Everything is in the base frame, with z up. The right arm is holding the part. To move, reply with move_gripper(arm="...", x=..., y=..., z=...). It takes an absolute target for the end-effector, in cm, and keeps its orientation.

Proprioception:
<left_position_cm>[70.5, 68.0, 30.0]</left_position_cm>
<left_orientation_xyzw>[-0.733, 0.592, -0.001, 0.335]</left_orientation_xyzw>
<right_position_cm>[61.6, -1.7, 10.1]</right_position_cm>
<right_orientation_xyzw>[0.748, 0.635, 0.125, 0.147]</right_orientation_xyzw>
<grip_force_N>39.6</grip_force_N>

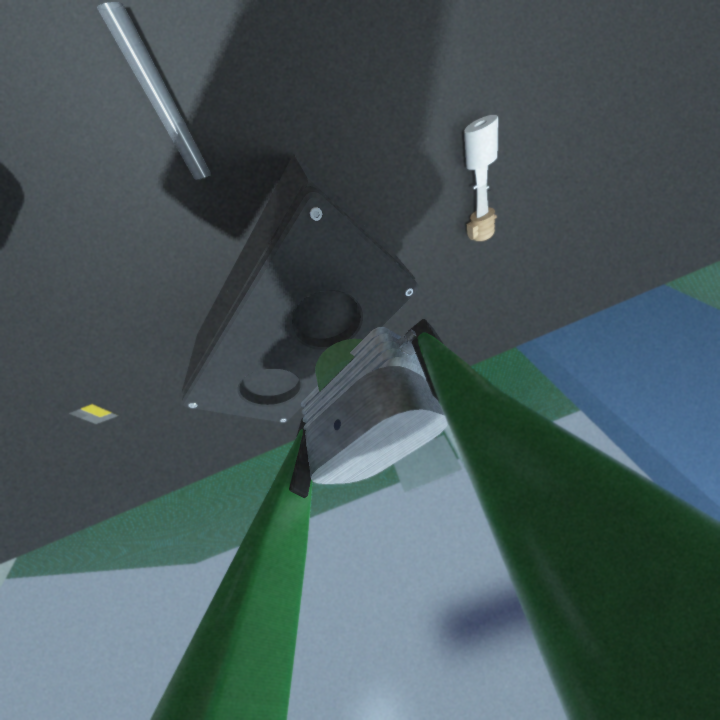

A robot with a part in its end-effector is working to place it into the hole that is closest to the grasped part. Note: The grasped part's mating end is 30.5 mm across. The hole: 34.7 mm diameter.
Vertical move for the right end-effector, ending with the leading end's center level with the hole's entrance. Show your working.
Now at [61.6, -1.7, 10.1]
Move by [0.0, 0.0, -2.6]
x: 61.6 + 0.0 = 61.6
y: -1.7 + 0.0 = -1.7
z: 10.1 - 2.6 = 7.5
So: move_gripper(arm="right", x=61.6, y=-1.7, z=7.5)
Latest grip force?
39.6 N
